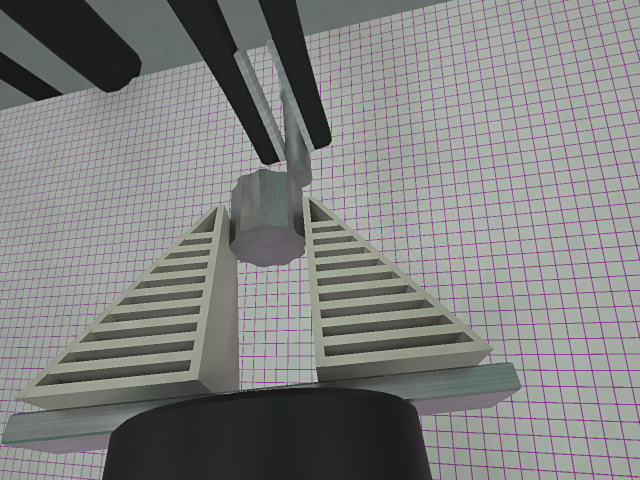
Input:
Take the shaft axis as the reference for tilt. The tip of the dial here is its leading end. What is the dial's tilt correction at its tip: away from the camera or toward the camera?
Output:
The tip needs 2° away from the camera.

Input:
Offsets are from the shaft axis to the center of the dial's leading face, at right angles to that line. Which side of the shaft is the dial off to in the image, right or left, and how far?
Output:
Left, 11.3 mm

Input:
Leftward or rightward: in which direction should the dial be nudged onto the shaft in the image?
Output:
Rightward
